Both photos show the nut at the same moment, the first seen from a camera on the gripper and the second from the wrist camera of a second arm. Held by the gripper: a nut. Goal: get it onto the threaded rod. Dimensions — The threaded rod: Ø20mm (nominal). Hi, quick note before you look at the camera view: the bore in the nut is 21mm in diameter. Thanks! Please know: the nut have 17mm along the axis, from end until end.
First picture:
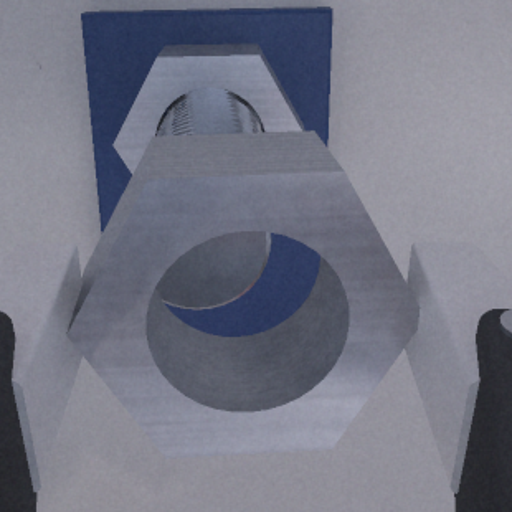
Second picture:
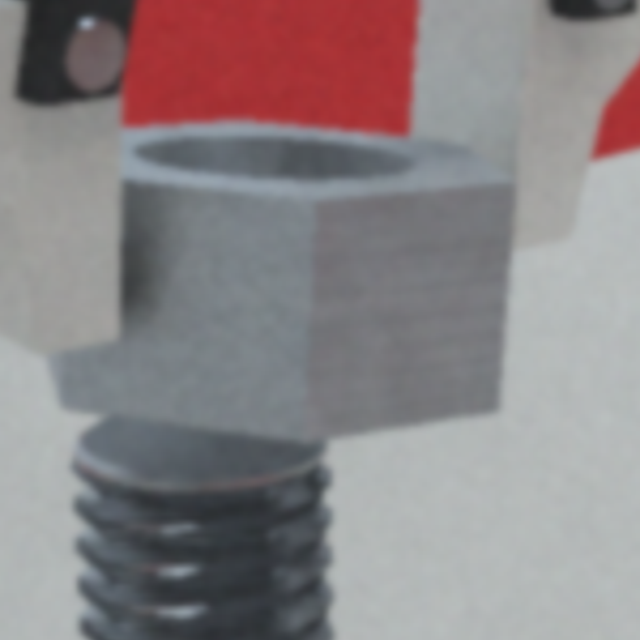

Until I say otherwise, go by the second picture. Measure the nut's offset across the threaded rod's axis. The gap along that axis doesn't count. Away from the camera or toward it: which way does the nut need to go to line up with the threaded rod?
toward
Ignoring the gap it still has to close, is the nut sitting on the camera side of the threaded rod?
No
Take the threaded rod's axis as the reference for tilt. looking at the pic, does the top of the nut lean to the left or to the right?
right
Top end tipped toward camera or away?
away
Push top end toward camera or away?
toward
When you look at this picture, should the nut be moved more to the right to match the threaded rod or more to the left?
left
